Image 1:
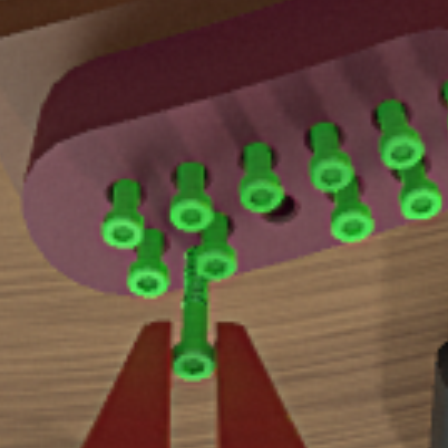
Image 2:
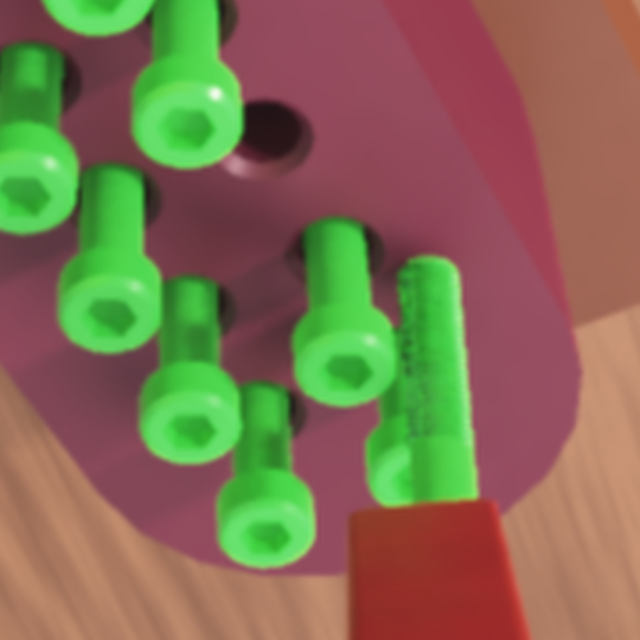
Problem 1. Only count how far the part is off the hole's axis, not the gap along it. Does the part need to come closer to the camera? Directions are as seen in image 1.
Yes.
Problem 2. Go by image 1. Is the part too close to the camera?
No.
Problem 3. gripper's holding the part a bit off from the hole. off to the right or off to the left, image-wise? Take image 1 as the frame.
to the left
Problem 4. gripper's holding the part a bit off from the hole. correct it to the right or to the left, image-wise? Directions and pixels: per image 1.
to the right
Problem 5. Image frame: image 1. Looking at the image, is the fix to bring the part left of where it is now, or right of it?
The fix is to bring it right.
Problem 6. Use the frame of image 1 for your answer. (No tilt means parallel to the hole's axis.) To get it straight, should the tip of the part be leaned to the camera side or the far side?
Lean it 3° to the camera side.
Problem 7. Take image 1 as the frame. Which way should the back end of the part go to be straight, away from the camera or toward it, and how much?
Away from the camera, 3 degrees.
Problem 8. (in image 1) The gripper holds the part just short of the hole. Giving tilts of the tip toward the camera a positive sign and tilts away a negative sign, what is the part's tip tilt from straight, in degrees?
-3°
